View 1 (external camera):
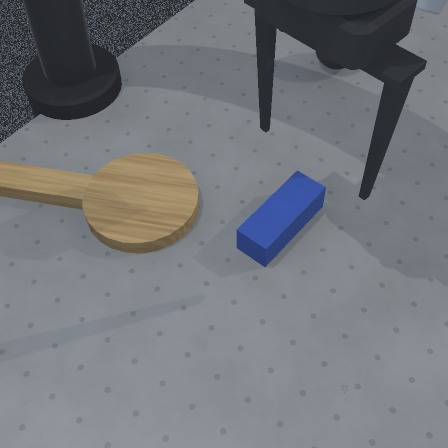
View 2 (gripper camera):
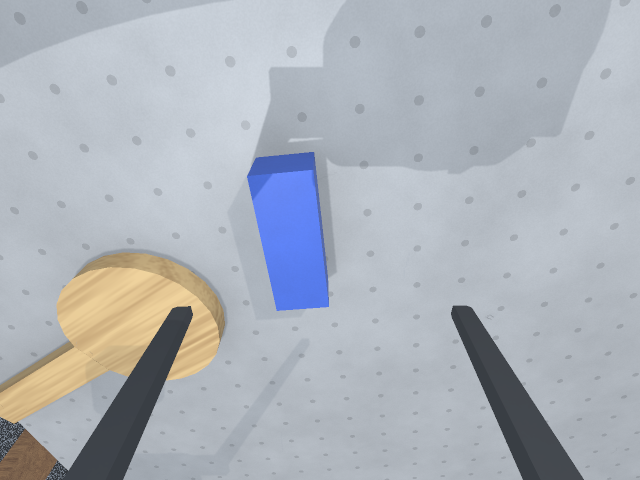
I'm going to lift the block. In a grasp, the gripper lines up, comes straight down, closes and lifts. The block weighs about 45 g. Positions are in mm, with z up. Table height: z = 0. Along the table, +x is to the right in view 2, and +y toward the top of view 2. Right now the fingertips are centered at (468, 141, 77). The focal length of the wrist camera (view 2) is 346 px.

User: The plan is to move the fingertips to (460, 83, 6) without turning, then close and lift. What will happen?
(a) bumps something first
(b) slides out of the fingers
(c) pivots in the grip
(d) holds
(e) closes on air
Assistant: e

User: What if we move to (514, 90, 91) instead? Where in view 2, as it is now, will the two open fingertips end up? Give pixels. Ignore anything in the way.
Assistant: (334, 441) and (563, 440)

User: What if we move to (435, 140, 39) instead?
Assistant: (140, 248) and (340, 247)

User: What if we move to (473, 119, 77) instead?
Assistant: (216, 357) and (451, 356)

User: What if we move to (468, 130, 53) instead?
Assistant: (216, 288) and (426, 288)
